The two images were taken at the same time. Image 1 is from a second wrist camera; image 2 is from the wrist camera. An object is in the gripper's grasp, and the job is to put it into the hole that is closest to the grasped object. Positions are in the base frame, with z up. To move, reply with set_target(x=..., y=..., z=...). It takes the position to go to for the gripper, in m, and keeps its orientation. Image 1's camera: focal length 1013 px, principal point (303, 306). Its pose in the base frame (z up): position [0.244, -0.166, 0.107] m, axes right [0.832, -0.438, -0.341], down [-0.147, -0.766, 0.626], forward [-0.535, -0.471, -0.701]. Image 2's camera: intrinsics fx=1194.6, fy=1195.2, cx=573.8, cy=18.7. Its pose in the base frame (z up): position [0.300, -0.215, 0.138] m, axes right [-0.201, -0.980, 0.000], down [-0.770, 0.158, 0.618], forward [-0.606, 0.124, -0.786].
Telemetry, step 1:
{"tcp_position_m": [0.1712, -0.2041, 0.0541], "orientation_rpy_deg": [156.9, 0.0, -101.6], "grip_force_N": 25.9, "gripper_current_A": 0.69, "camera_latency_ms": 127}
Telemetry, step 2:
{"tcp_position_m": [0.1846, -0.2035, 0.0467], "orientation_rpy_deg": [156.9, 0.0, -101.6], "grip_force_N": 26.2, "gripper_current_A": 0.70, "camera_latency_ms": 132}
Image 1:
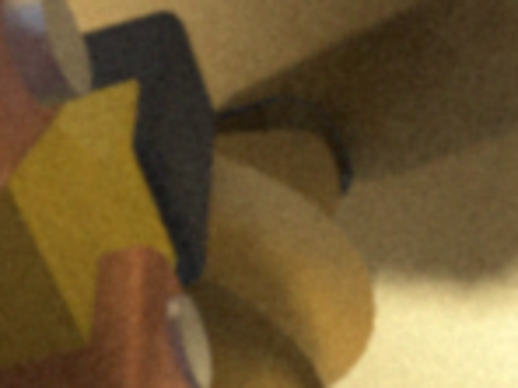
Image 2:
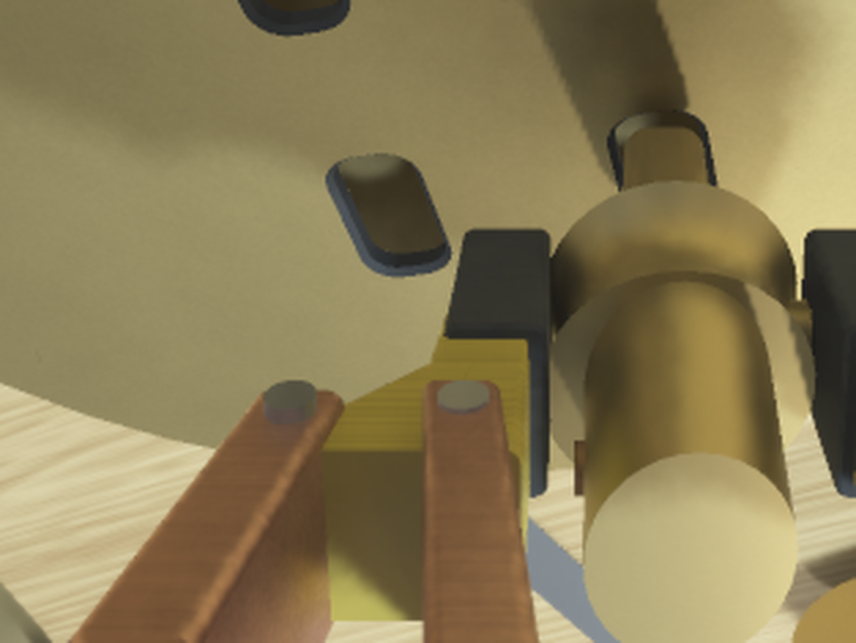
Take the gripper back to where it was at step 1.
set_target(x=0.1712, y=-0.2041, z=0.0541)
